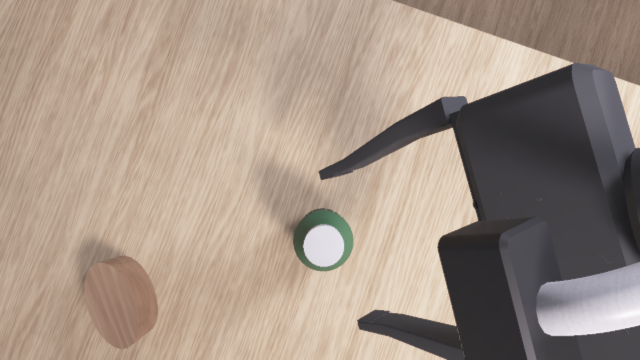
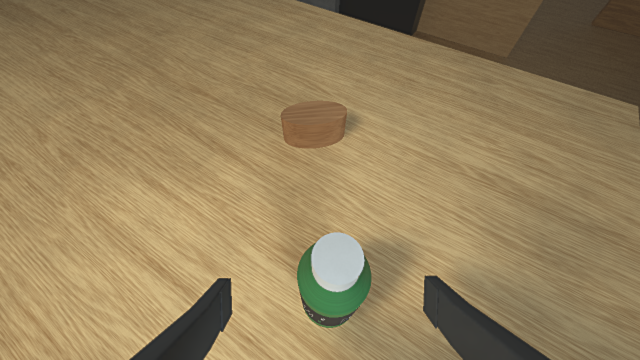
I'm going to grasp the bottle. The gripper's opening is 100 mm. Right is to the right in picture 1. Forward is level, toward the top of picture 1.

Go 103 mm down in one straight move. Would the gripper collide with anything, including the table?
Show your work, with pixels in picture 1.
Path of the gripper's tip: (348, 245) to (340, 232)
Height above the table: 98 mm to -5 mm
After 93 mm, a finger hits the table at (334, 179).
Answer: Yes
